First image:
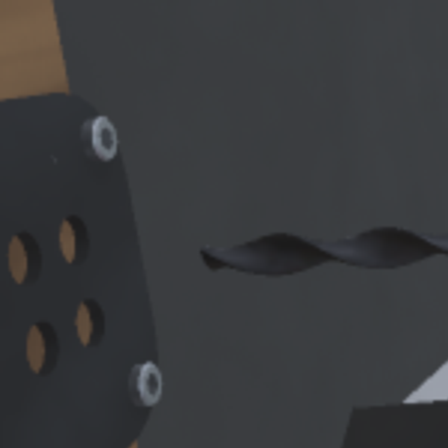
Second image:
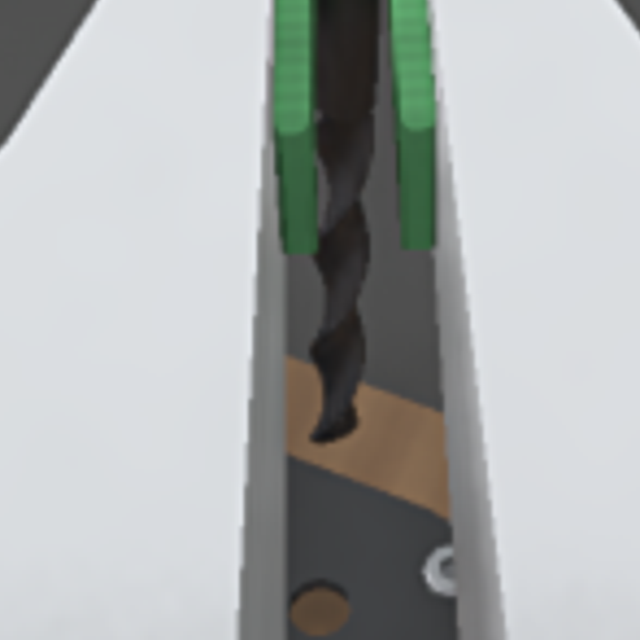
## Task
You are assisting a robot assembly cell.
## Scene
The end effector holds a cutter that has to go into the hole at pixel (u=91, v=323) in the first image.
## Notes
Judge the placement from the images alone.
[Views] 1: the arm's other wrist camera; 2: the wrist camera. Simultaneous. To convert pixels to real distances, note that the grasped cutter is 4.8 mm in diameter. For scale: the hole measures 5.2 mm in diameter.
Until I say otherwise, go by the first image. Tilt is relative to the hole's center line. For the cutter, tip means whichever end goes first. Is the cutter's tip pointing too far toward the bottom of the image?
No
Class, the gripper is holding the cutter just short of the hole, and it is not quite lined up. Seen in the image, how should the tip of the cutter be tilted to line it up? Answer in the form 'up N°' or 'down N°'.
down 3°
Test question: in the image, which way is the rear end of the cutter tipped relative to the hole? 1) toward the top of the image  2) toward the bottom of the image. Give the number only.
2
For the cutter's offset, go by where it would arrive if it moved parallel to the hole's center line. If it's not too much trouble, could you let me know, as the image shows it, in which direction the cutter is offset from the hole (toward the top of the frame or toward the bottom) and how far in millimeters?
Toward the top of the frame, 5.5 mm
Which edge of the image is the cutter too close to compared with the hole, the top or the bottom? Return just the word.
top
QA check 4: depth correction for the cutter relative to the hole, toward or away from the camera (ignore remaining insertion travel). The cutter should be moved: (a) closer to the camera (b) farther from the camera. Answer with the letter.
a
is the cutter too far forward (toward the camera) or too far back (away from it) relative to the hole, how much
too far back, 9.8 mm
